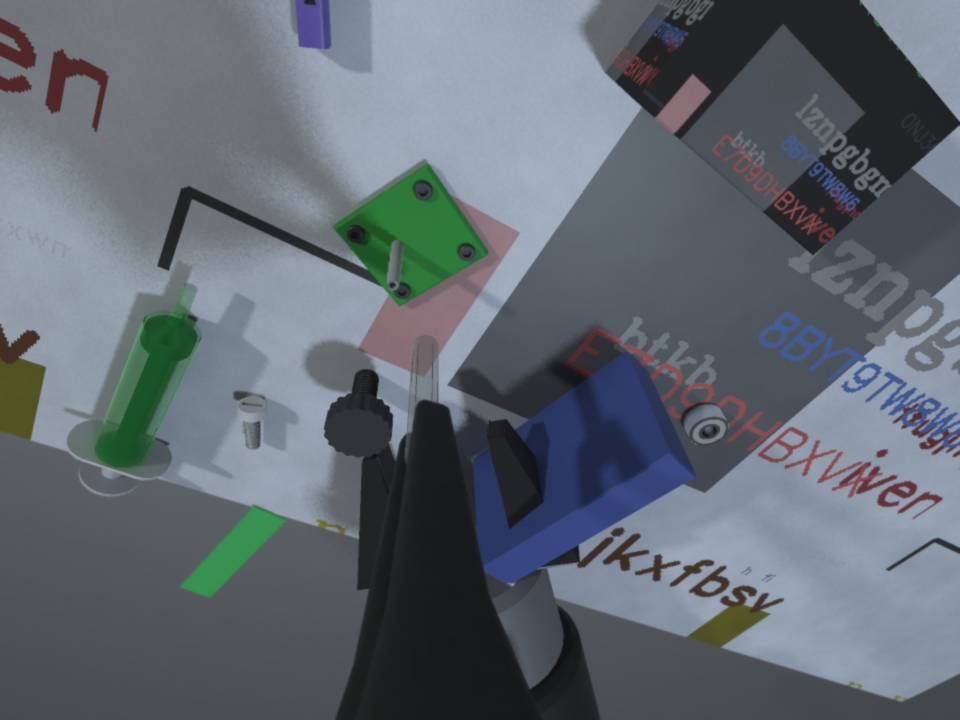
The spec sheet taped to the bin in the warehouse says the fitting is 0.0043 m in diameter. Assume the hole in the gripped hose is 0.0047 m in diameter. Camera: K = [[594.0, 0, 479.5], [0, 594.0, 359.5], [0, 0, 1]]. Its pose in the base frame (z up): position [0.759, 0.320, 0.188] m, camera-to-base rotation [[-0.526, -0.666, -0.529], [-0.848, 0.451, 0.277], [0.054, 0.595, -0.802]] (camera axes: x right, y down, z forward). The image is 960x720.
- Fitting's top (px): (392, 285)
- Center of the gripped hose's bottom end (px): (425, 345)
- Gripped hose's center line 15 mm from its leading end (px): (424, 376)
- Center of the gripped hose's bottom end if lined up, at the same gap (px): (391, 298)
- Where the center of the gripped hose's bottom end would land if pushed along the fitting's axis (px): (426, 332)
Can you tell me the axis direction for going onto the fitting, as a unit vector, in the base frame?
[0.00, 0.00, -1.00]
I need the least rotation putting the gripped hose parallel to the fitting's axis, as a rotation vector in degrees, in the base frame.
[0, 0, 0]
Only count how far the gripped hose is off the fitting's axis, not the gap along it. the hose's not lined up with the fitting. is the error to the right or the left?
to the right
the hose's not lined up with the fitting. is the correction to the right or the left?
to the left
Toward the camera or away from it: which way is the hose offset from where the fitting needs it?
Away
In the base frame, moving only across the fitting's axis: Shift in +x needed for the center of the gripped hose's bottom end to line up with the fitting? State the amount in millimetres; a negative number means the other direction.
19.3
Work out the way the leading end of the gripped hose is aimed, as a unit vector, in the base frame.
[0.00, 0.00, -1.00]
